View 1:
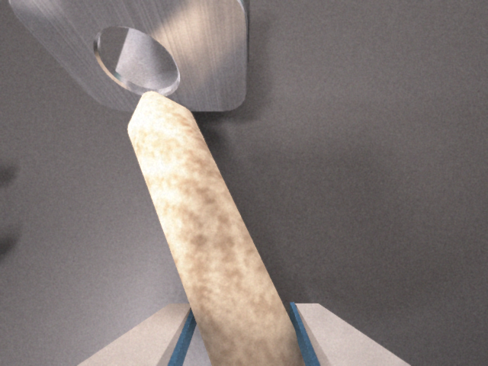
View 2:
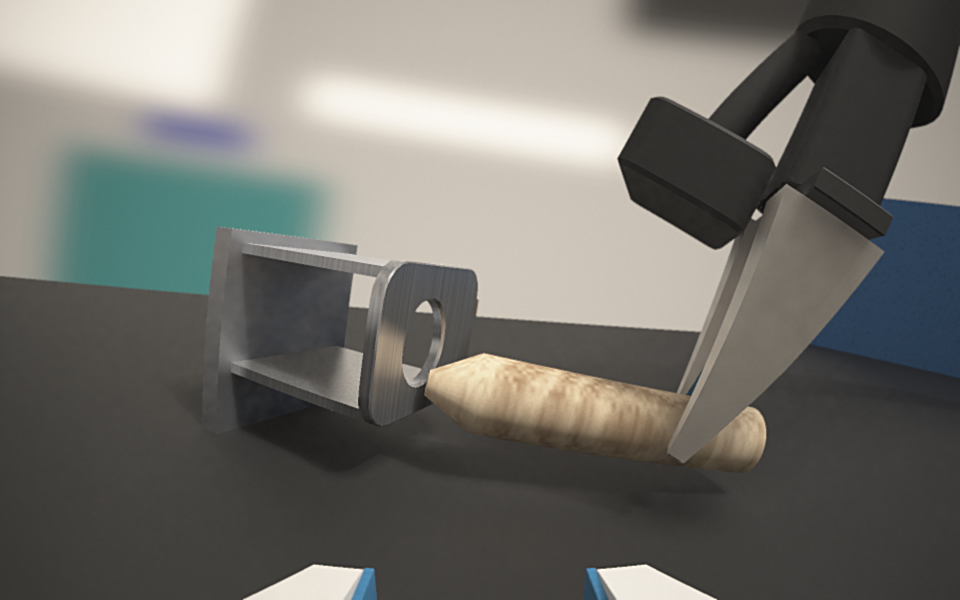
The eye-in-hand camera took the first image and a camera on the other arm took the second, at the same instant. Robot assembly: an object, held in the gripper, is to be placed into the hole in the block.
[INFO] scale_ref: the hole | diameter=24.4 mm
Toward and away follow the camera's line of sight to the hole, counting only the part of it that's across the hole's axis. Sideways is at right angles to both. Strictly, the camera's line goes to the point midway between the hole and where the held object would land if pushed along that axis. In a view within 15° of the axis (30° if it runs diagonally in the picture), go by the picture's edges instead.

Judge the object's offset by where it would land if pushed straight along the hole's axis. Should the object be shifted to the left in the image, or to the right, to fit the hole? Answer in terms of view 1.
It should be shifted to the left.
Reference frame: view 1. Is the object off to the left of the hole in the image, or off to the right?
It's off to the right.
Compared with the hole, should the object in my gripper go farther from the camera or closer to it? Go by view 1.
It should go closer to the camera.
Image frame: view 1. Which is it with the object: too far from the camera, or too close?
Too far from the camera, 9.5 mm.
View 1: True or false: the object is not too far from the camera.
False
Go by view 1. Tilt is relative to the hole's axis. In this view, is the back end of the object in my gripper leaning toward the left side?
No
